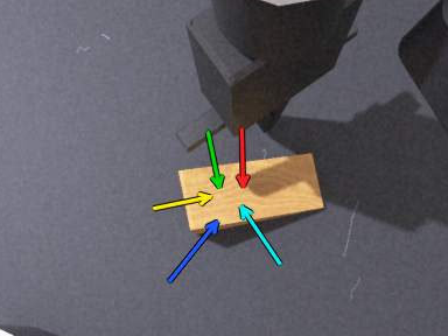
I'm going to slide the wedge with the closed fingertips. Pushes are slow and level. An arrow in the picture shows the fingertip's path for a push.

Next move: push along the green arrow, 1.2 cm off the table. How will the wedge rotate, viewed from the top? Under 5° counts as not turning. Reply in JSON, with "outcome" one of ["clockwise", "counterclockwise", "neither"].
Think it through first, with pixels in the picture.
The push goes from (208, 132) to (219, 186).
In the picture, it goes mostly down.
The center of mass is at (236, 195).
The push's line passes left of the center of mass.
Pushing down, left of the center of mass, turns it counterclockwise.
Answer: {"outcome": "counterclockwise"}
